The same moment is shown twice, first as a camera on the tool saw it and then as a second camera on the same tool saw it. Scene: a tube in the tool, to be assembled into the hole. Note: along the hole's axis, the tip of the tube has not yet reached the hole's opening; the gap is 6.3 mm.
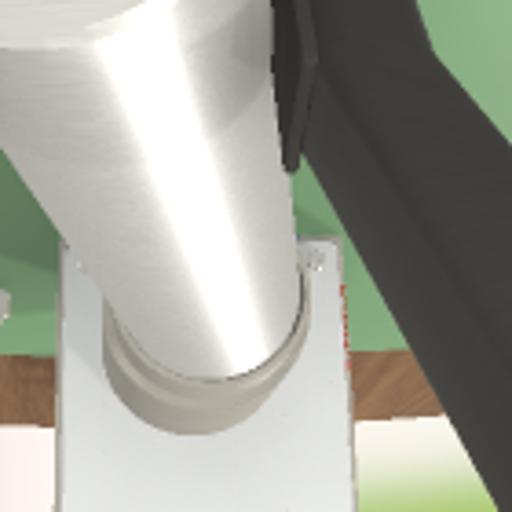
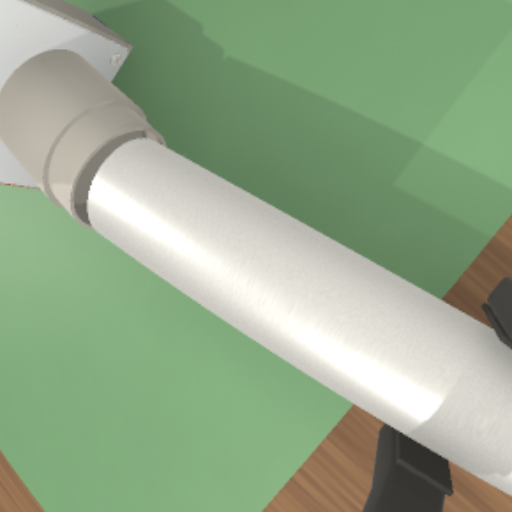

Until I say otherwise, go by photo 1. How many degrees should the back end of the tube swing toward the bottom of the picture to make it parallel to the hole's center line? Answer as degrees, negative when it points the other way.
0
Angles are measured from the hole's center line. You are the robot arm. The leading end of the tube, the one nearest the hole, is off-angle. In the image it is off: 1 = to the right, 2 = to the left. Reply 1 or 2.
1
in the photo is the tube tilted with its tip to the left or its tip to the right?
right
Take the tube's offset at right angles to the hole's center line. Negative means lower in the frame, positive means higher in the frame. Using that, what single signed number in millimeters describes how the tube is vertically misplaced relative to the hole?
-2.0 mm
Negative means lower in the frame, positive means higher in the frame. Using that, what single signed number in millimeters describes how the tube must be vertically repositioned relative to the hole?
+2.0 mm
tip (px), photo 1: (211,293)
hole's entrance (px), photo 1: (212,291)
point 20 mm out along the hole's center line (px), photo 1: (221,262)
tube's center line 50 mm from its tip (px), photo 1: (179,207)
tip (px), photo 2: (128,188)
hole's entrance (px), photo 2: (120,179)
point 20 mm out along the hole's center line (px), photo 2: (158,217)
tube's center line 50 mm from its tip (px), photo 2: (253,266)
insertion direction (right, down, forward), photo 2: [-0.76, -0.62, 0.18]
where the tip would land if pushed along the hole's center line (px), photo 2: (117,177)
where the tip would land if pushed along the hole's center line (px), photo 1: (208,301)
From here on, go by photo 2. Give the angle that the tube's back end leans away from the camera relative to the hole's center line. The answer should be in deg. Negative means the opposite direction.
-3
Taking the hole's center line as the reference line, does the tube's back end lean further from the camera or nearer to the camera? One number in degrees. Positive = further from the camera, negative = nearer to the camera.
-3
